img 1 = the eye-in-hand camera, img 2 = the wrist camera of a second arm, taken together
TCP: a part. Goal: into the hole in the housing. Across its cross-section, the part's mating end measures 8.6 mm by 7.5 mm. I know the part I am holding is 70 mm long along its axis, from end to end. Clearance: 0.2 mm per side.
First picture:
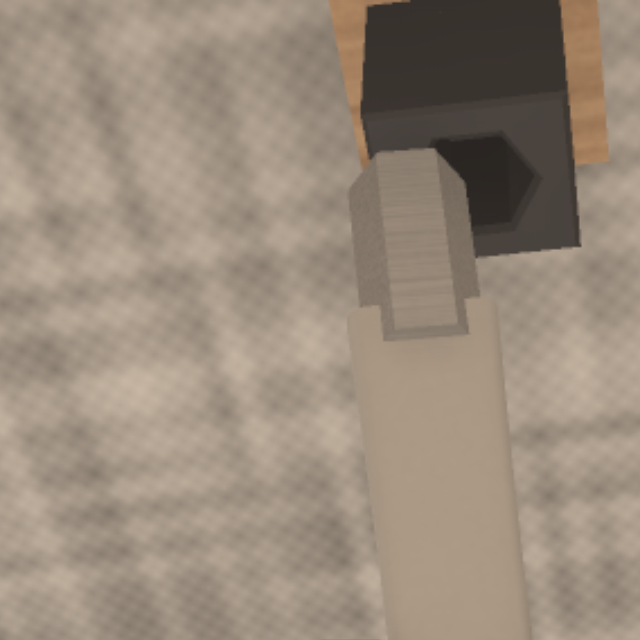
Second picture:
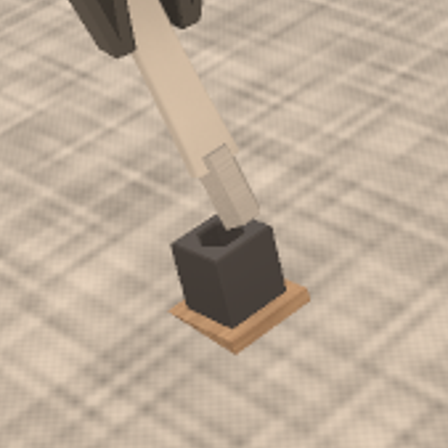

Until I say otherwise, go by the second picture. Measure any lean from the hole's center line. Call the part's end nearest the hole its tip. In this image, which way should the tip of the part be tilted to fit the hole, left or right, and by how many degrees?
Left, 13 degrees

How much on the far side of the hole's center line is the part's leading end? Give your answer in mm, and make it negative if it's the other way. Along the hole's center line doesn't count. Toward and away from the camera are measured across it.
1.3

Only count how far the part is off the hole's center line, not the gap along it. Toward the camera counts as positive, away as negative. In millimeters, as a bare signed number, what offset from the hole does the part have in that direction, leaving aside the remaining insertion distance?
-1.3

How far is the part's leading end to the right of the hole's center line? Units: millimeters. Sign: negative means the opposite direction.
5.0

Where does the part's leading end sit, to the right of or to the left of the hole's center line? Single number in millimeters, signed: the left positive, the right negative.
-5.0

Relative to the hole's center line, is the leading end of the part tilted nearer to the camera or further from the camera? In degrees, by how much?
12° nearer

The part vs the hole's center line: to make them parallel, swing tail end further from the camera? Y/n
no

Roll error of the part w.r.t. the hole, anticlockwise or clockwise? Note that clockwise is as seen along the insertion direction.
clockwise
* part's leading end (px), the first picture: (406, 182)
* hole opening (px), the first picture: (474, 185)
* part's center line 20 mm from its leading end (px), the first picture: (433, 414)
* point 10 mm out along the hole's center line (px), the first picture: (475, 268)
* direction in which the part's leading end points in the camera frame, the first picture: [-0.11, -0.91, 0.39]
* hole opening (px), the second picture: (220, 233)
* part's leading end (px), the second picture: (243, 218)
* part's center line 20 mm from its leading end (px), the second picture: (197, 129)
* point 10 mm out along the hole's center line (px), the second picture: (209, 189)
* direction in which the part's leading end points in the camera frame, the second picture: [0.45, 0.87, 0.19]
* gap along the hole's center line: 1.4 mm
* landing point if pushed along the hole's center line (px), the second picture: (244, 224)
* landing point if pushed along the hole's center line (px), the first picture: (406, 171)
